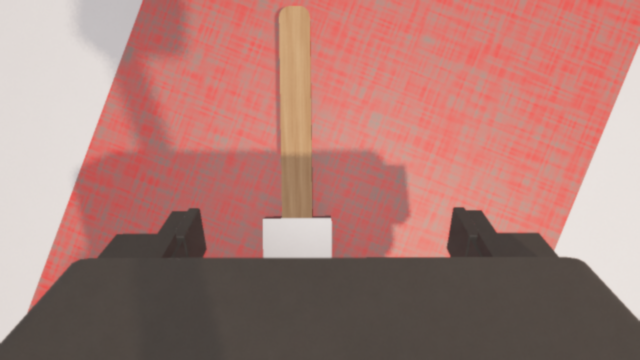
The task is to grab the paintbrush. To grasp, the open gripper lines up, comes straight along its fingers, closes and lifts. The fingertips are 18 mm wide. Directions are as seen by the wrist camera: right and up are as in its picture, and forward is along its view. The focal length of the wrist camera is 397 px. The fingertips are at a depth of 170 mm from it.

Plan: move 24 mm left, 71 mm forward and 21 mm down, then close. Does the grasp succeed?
Yes.
